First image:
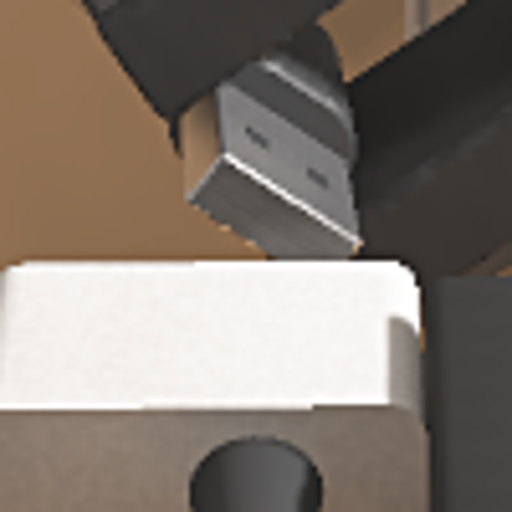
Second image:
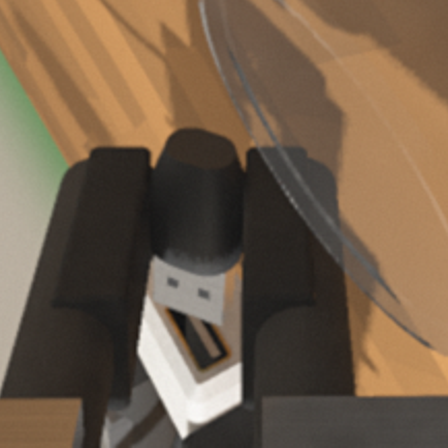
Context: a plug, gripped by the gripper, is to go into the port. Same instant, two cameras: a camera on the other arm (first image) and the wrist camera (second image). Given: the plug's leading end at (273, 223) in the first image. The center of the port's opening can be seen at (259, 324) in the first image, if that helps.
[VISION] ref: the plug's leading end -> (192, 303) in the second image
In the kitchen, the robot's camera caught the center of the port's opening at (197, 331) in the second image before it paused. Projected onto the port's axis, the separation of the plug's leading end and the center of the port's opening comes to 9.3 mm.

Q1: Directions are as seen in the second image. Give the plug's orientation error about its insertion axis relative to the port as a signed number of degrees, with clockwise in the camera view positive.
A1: -38°
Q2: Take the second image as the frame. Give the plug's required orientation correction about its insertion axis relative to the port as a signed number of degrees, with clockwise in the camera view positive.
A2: 38°
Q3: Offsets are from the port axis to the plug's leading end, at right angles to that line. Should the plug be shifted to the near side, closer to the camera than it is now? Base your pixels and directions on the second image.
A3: No
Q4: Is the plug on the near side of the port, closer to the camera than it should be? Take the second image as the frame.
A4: Yes
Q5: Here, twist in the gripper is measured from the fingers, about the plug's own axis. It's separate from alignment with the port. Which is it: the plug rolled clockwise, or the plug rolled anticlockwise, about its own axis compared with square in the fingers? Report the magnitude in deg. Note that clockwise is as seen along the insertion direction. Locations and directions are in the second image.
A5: 21 degrees clockwise
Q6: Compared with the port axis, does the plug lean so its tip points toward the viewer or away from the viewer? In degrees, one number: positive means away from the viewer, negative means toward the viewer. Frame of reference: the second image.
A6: -6
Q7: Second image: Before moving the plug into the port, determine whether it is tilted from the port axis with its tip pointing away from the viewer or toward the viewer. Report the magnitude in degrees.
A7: 6 degrees toward
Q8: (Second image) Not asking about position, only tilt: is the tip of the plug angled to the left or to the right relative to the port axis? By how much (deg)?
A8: 3 degrees left
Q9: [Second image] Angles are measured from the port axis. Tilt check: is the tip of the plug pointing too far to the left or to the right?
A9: left
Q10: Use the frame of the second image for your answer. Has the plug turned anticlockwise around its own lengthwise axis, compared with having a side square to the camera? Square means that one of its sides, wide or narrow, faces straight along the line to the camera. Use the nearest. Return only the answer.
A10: no
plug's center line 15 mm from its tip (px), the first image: (260, 120)
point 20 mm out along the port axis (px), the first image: (263, 151)
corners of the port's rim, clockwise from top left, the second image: (166, 308), (193, 294), (230, 355), (201, 371)
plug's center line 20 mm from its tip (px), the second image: (197, 207)
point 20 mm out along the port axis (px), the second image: (196, 252)
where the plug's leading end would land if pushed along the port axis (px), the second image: (193, 339)
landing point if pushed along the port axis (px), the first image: (272, 308)
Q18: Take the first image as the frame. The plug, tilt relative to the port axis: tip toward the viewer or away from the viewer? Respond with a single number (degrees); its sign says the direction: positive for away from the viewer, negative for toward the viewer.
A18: -5
